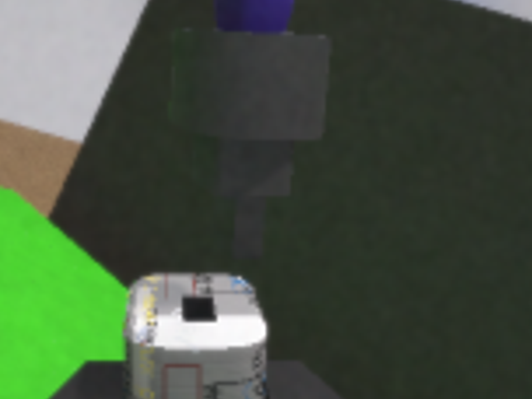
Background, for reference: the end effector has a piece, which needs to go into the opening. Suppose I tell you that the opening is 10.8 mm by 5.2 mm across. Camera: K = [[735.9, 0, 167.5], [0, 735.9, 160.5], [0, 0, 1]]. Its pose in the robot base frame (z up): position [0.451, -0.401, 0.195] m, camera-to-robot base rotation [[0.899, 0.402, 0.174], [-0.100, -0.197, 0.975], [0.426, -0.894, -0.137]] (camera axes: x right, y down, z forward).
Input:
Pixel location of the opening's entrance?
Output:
(198, 308)
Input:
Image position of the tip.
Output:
(234, 249)
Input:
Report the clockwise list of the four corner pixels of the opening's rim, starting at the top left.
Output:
(181, 295), (212, 295), (217, 321), (182, 321)
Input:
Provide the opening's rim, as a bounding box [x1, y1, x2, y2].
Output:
[181, 295, 217, 321]
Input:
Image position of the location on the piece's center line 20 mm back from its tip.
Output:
(243, 127)
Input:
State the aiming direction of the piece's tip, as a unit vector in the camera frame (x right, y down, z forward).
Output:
[-0.05, 0.98, 0.18]
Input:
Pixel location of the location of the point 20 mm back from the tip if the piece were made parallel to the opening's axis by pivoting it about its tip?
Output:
(237, 127)
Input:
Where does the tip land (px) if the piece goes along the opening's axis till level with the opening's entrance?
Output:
(234, 300)
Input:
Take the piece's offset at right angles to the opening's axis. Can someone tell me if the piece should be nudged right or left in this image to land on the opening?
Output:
It should be nudged left.
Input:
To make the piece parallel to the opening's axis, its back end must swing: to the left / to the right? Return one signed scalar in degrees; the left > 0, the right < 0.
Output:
3
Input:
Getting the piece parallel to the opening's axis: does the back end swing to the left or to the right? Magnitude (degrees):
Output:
3° left
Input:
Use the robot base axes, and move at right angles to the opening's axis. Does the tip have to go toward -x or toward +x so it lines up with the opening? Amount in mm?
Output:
5.7 mm -x
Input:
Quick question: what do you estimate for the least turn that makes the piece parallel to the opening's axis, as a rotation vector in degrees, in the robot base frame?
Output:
[0, -3, 0]
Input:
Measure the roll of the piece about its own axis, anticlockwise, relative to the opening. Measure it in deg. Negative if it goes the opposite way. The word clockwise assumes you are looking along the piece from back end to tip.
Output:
16
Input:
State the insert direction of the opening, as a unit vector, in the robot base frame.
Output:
[0.43, -0.02, -0.90]
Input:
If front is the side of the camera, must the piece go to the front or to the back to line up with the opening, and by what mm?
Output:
To the front, 3.9 mm.
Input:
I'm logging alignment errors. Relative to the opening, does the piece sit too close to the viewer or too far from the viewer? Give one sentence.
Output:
It sits too far from the viewer.
